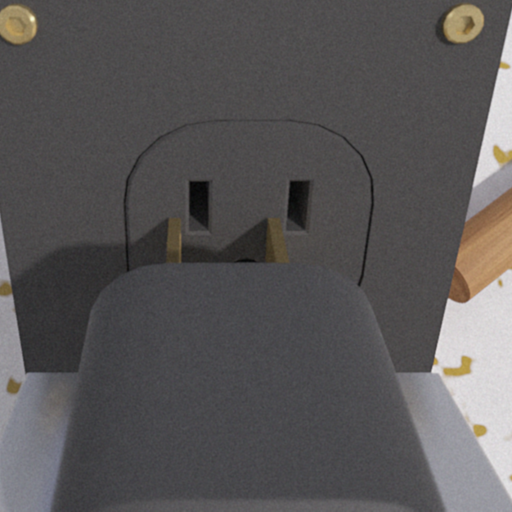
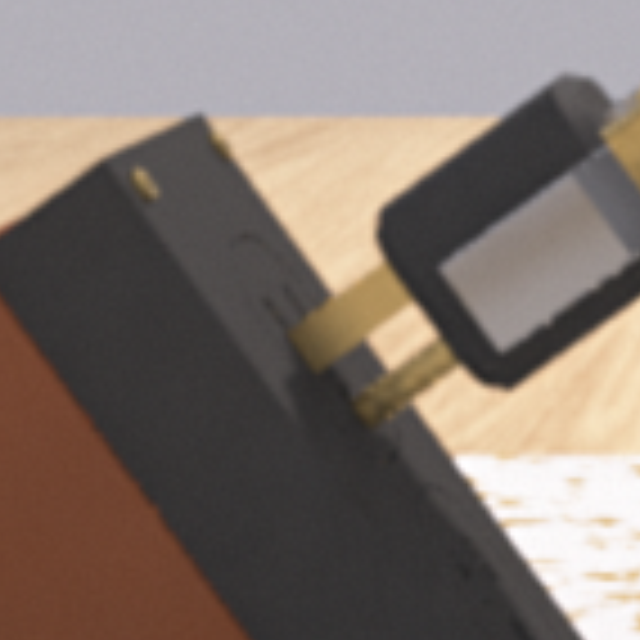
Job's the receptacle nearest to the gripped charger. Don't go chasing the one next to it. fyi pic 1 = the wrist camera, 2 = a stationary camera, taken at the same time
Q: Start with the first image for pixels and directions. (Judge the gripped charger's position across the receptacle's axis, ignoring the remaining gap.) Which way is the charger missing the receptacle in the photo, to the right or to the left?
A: It's missing it to the left.

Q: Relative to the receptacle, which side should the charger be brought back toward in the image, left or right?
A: Right

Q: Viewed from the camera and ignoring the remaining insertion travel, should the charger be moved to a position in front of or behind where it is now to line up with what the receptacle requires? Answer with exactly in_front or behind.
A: in_front

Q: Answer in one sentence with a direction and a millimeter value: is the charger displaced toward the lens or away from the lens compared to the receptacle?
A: It is displaced 4.0 mm away from the lens.

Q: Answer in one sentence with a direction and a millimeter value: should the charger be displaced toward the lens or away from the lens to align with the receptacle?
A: It should be displaced 4.0 mm toward the lens.
